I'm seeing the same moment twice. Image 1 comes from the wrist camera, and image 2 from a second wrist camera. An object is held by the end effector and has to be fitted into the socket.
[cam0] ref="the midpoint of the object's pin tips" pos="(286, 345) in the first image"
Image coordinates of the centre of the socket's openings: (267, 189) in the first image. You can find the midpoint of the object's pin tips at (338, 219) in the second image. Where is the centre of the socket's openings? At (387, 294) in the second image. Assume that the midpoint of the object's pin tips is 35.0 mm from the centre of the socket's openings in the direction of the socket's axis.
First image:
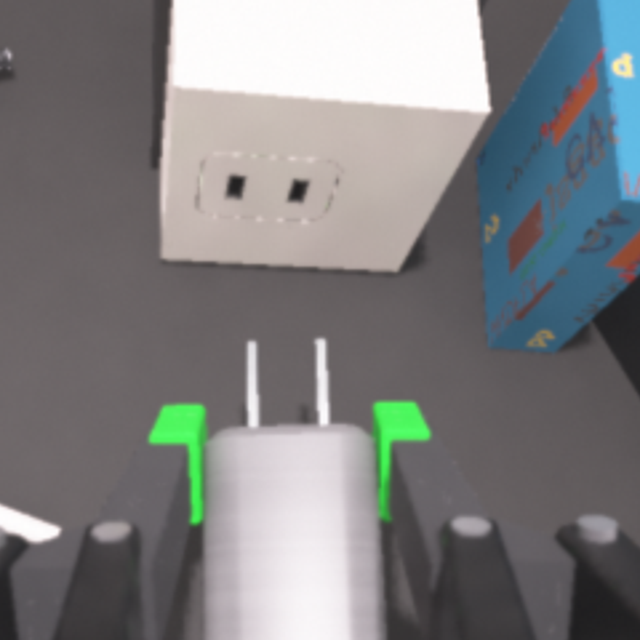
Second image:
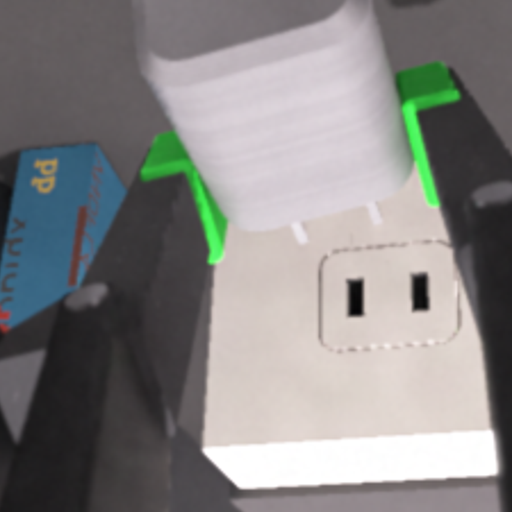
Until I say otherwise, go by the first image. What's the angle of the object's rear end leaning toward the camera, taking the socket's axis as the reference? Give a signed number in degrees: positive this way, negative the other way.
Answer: -2
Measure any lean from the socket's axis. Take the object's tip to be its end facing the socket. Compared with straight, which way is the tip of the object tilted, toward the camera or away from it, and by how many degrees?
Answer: Toward the camera, 2°
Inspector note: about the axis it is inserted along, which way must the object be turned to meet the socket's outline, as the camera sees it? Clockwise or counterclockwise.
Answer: clockwise
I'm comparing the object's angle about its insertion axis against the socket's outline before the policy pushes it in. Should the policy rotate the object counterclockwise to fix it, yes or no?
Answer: No.
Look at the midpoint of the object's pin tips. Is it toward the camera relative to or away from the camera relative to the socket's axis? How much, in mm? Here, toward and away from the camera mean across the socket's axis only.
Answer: Toward, 1.6 mm
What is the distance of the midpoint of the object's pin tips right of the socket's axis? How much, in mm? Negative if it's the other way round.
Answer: 2.7
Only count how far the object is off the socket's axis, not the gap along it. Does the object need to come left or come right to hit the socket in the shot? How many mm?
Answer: Left, 2.7 mm
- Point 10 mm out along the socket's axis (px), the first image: (268, 233)
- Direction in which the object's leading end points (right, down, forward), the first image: [-0.03, -0.96, 0.28]
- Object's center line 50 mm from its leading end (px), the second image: (260, 27)
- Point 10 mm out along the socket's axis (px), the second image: (378, 272)
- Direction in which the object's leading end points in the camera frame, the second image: [0.24, 0.56, 0.79]
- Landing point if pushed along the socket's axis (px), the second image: (375, 305)
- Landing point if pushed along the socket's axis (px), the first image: (280, 184)
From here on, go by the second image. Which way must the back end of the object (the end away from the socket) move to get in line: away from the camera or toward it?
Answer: Toward it
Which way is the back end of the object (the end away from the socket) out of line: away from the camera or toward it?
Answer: Away from the camera
